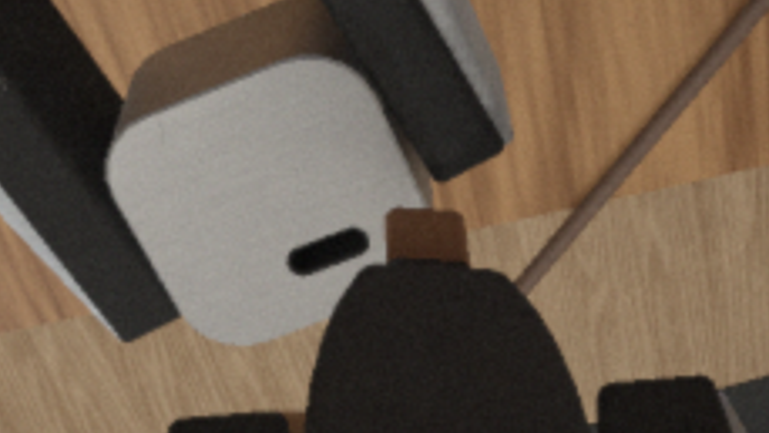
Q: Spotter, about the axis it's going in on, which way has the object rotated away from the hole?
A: Clockwise
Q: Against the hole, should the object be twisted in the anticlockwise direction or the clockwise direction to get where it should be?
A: anticlockwise
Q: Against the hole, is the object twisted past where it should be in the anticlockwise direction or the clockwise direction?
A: clockwise
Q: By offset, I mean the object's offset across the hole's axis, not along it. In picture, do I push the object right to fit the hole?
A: No
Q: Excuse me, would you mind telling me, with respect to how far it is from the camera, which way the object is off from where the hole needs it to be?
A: Too near the camera
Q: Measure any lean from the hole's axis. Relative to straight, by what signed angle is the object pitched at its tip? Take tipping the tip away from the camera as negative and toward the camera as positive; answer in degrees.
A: +2°
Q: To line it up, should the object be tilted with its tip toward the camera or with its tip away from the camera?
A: Tilt it 2° with its tip away from the camera.
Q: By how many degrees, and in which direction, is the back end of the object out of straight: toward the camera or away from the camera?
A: 2°, away from the camera
